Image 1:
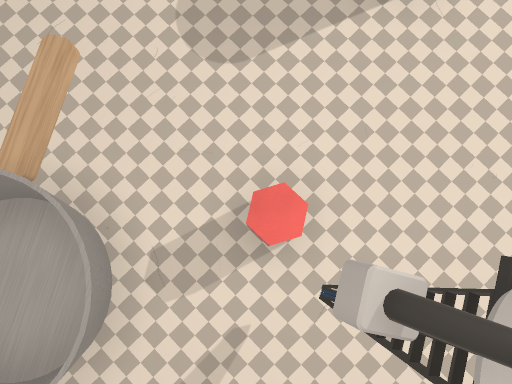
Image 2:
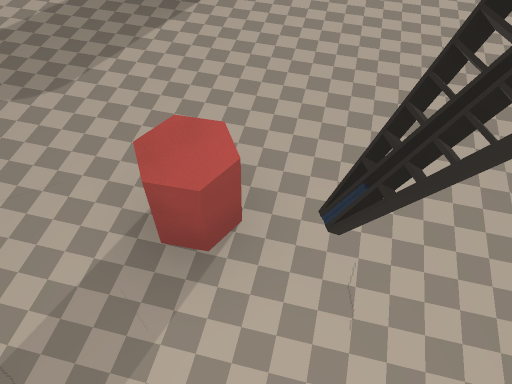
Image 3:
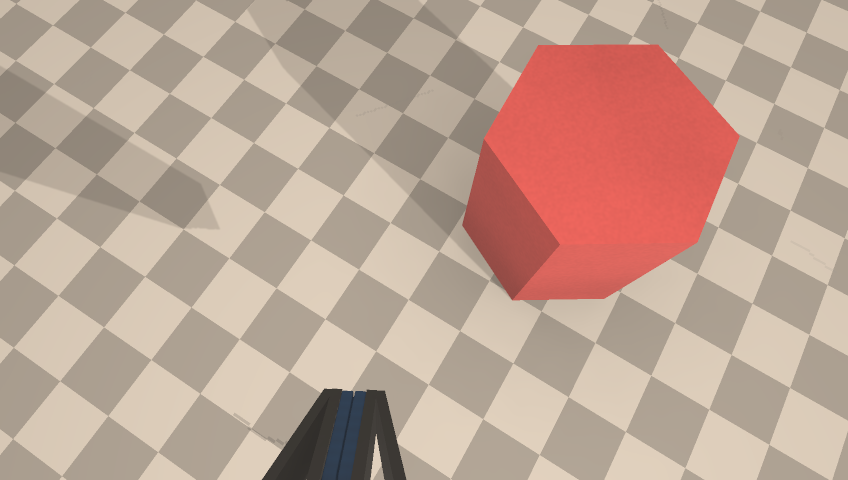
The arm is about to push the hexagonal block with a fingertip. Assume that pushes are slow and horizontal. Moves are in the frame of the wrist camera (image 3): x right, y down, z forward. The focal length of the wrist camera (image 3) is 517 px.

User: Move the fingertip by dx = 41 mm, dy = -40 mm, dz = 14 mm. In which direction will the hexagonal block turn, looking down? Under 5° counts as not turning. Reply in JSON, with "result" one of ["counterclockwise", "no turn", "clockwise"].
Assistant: {"result": "no turn"}

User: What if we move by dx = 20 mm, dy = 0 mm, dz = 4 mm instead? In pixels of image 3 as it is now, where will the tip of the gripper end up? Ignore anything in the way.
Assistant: (470, 400)

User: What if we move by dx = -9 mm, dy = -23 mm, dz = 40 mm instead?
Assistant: (339, 258)

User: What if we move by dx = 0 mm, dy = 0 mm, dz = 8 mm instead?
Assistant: (360, 393)
